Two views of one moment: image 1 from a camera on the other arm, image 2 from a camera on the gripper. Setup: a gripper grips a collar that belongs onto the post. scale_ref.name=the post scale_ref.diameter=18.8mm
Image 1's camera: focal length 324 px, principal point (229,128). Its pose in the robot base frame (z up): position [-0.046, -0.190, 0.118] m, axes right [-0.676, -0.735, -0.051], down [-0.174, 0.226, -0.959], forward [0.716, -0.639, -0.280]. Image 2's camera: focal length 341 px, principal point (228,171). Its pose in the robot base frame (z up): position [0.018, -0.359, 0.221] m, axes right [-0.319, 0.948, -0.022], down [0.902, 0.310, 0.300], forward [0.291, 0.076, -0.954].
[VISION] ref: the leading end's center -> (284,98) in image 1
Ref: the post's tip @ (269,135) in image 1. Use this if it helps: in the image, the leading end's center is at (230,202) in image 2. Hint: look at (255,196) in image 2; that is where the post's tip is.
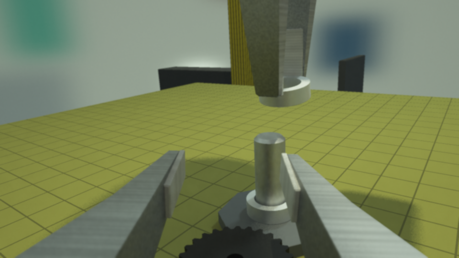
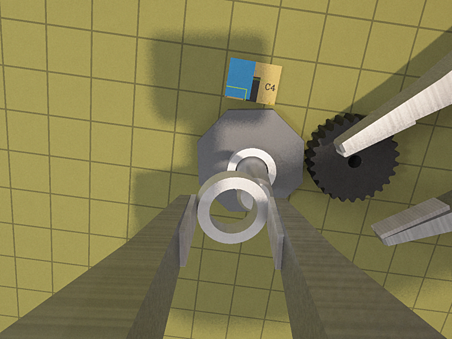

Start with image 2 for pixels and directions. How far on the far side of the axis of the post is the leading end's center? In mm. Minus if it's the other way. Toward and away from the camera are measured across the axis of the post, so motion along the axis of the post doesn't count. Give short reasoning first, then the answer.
Image 2: leading end at (230,202), post at (255,196)
Image 1: leading end at (284,98), post at (269,135)
Let g be the gap along the axis, d the offset away from image 2's camera, and s the offset to the right in image 2
s ≈ -12.0 mm
In image 2 it looks 1.2 mm out along the axis: 0.37 g + 0.92 d + 0.09 s = 1.2
In image 1 it looks 22.6 mm out along the axis: 0.95 g + 0.1 d - 0.29 s = 22.6
Solving: g = 20.7 mm, d = -5.9 mm
So: -5.9
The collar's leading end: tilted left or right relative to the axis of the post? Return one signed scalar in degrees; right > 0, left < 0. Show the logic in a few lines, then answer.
Leading end at (230,202)
10 mm back along its center line: (233,212)
If it were straight, that would be at (229,212)
The difference has a component of 3.9 px right
At about 2.39 px/mm, that's 3.9 / 2.39 = 1.6 mm
Its rear end leans asin(1.6 / 10) = 9° that way, so its leading end points left
So: -9
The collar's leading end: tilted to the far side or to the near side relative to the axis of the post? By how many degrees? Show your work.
If it were straight, the collar would be seen about 23° from end-on
It's seen about 25° from end-on
Its rear end leans 25 - 23 = 2° to the far side, so its leading end points to the near side
So: Near side, 2°
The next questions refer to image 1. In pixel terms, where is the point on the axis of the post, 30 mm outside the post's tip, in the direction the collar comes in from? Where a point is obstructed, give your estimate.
(268,85)
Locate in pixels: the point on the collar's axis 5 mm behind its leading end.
(284,90)
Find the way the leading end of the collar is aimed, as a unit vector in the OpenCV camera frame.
[0.14, 0.90, 0.41]
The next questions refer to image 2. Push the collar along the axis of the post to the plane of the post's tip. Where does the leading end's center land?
(231,186)
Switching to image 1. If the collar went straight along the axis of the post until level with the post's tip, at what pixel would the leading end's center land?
(284,130)
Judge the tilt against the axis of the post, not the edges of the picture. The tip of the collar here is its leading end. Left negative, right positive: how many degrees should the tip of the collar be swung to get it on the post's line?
-4°
